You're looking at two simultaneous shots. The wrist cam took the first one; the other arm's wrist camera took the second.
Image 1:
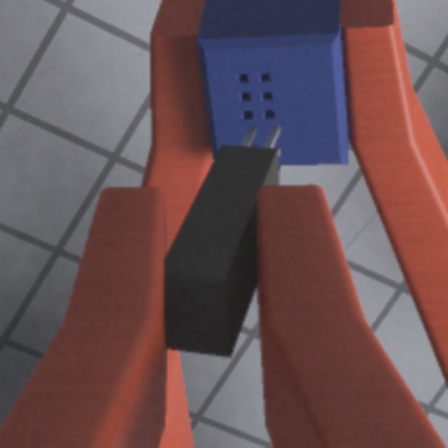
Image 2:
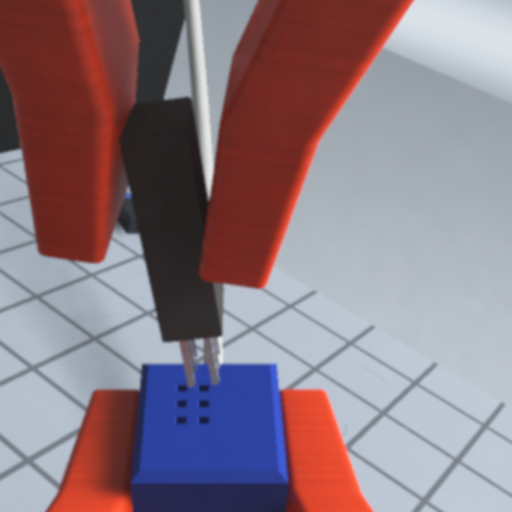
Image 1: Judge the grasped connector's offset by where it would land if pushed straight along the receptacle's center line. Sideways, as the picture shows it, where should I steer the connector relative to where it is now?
Further left
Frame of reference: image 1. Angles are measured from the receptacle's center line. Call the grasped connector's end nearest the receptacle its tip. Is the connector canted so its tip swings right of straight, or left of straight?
Right
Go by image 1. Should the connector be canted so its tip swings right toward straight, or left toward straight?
Left
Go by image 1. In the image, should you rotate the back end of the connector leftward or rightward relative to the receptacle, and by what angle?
Rightward, 9.5°
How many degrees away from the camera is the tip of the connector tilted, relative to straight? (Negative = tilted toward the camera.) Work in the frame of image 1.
3.8°
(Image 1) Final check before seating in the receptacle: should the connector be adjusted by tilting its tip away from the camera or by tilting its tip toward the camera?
It should be adjusted by tilting its tip 3.8° toward the camera.
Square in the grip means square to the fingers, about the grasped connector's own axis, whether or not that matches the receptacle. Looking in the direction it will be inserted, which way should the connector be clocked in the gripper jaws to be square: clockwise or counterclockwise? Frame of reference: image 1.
Clockwise
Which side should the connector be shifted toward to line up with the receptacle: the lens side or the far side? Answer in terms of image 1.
the lens side
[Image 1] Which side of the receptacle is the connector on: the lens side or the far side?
the far side
